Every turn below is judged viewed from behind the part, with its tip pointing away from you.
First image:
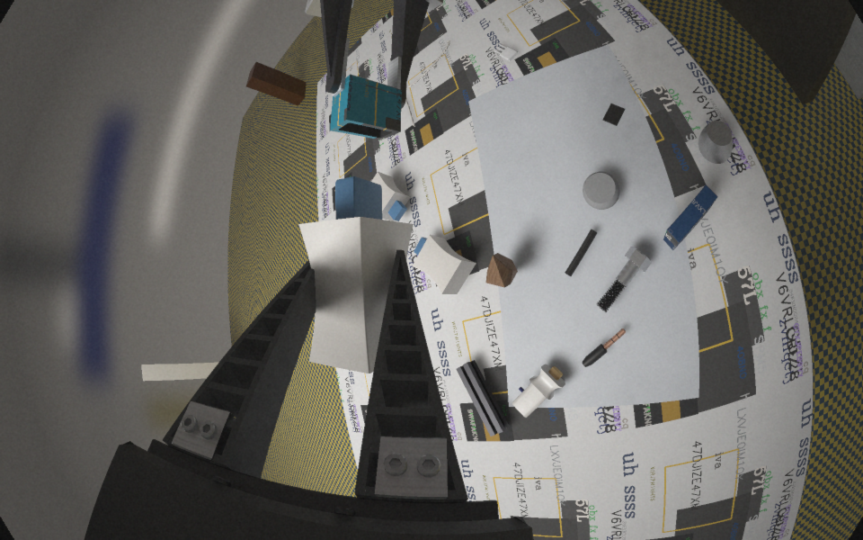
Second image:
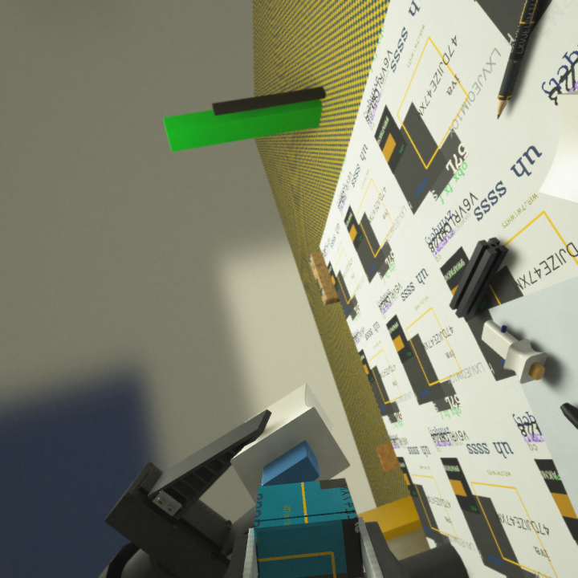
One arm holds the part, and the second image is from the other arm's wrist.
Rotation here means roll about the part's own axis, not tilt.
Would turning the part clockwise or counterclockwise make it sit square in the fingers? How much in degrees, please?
20.7 degrees clockwise
